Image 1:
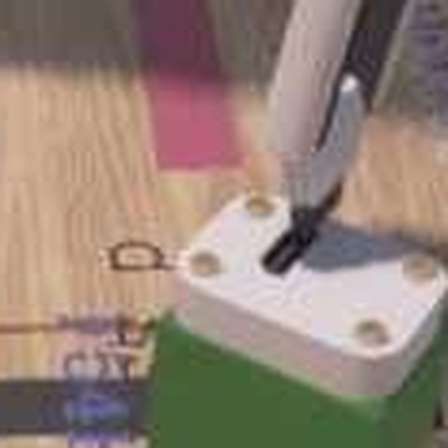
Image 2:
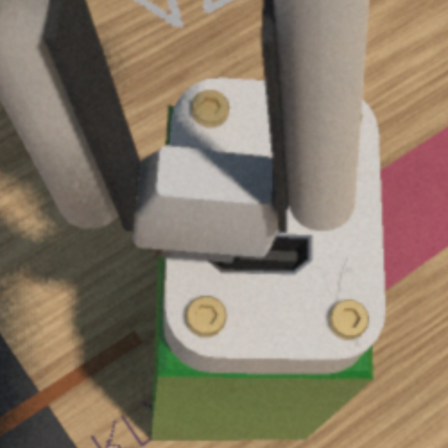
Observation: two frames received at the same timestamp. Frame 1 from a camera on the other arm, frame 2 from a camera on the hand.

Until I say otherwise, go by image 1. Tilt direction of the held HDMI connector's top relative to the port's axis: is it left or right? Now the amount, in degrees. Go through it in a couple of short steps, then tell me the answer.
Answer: Lower end at (312, 216)
10 mm back along its center line: (316, 172)
If it were straight, that would be at (318, 172)
The difference has a component of 1.4 px left
At about 5.79 px/mm, that's 1.4 / 5.79 = 0.2 mm
Its top leans asin(0.2 / 10) = 1° that way, so its lower end points right
Answer: Left, 1°
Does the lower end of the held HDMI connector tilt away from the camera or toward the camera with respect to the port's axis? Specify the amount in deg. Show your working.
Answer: Lower end at (312, 216)
10 mm back along its center line: (316, 172)
If it were straight, that would be at (318, 172)
The difference has a component of 0.6 px toward the camera
At about 3.34 px/mm, that's 0.6 / 3.34 = 0.2 mm
Its top leans asin(0.2 / 10) = 1° that way, so its lower end points away from the camera
Answer: Away, 1°
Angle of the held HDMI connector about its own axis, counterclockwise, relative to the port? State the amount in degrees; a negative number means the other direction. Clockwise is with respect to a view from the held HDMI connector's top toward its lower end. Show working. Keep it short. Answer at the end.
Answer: Across its lower end, its midline runs from (301, 212) to (323, 221)
Matched to the port, that would run from (300, 212) to (323, 221)
So it's rolled about 2° clockwise
Answer: -2
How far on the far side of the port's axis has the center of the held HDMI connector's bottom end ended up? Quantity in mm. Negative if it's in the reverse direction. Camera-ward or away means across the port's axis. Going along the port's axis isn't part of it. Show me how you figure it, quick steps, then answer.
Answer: Image 1: lower end at (312, 216), port at (287, 249)
Image 2: lower end at (197, 244), port at (258, 253)
Let g be the gap along the axis, d the offset away from image 1's camera, and s the offset to the right in image 1
s ≈ 3.6 mm
In image 1 it looks 6.3 mm out along the axis: 0.78 g + 0.63 d - 0.01 s = 6.3
In image 2 it looks -1.7 mm out along the axis: 0.32 g - 0.62 d + 0.72 s = -1.7
Solving: g = 1.8 mm, d = 7.8 mm
Answer: 7.8
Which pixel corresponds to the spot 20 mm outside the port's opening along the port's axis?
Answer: (298, 157)
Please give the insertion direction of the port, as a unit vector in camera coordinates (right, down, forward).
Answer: [0.01, 0.80, 0.60]
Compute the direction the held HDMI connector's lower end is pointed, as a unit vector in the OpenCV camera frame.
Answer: [0.03, 0.79, 0.61]
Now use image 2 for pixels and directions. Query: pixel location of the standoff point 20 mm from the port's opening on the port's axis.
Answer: (275, 204)
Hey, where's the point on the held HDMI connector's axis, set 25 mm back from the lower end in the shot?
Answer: (214, 181)
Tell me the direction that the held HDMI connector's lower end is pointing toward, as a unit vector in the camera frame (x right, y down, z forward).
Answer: [-0.22, 0.32, 0.92]
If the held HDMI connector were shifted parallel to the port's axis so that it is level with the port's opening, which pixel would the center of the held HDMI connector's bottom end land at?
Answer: (196, 248)
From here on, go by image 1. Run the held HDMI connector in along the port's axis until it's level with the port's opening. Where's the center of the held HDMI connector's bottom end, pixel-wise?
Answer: (311, 224)
